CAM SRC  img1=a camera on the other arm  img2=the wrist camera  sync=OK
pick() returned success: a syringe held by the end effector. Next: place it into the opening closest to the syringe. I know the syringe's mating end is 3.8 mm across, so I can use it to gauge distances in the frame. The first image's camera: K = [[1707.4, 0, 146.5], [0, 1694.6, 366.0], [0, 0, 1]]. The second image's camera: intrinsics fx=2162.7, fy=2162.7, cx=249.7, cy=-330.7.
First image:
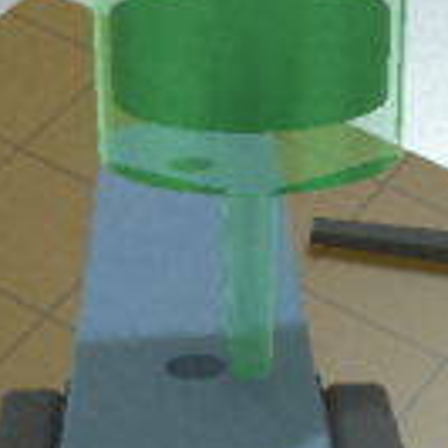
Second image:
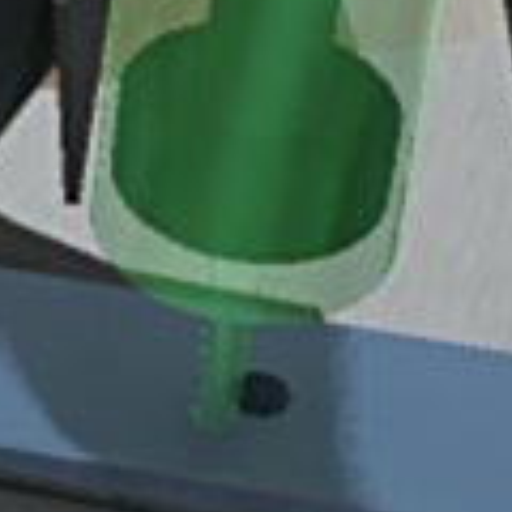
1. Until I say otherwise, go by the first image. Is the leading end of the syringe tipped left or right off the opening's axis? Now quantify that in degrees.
0.0 degrees
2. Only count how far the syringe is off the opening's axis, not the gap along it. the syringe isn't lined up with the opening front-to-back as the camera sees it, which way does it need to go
back, away from the camera
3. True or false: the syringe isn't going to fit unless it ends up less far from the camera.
False
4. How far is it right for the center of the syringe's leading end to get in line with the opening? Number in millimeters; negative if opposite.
-4
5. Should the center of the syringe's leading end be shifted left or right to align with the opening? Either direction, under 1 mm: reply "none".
Left
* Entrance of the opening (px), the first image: (196, 366)
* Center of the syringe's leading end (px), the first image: (251, 371)
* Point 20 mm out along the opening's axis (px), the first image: (191, 114)
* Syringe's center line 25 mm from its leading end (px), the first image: (249, 43)
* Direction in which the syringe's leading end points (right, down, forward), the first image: [0.03, 0.91, 0.41]
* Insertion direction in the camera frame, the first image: [0.03, 0.91, 0.41]
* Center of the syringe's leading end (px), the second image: (215, 417)
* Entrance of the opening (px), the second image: (258, 393)
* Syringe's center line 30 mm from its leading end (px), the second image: (265, 66)
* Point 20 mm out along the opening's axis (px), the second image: (293, 170)
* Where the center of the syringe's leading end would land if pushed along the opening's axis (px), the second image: (213, 426)
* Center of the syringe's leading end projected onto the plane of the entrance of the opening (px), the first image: (251, 381)
